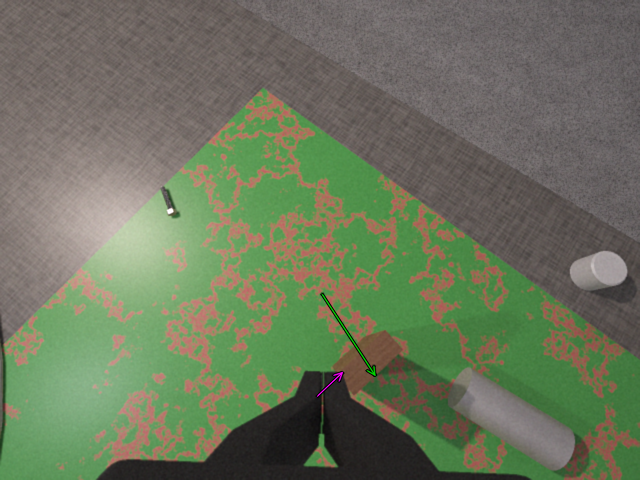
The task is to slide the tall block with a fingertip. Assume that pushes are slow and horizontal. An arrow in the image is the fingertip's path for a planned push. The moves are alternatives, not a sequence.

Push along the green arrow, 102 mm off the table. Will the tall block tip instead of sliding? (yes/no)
yes

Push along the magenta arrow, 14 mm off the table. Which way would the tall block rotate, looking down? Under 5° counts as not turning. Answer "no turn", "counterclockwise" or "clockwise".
no turn
